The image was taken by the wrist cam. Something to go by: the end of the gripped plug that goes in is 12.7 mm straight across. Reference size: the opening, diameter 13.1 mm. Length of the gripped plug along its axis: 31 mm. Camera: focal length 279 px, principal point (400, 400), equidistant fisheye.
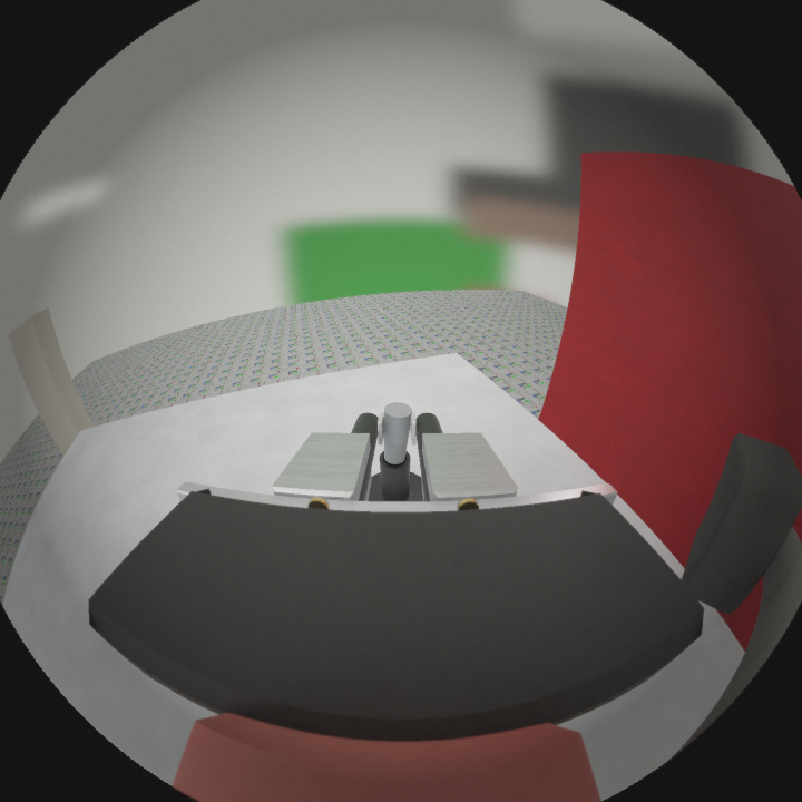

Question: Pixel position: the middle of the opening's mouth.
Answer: (394, 457)
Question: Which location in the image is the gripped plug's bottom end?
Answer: (394, 457)
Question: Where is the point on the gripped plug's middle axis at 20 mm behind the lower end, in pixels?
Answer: (396, 427)
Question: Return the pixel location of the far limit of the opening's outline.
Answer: (394, 449)
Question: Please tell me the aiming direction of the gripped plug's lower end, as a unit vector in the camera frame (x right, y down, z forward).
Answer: [-0.07, 0.86, 0.51]
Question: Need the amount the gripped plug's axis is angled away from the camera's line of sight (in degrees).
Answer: 48
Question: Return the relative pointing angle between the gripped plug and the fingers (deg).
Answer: 75
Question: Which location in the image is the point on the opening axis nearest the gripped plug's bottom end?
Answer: (394, 456)
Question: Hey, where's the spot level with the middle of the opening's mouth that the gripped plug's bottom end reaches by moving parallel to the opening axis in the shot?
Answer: (394, 459)
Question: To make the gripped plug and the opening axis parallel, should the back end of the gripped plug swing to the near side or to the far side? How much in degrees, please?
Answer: 2° to the near side
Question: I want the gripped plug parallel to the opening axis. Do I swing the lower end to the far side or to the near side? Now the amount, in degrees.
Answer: 2° to the far side
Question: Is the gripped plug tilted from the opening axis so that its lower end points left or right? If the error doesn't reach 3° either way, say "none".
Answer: Left
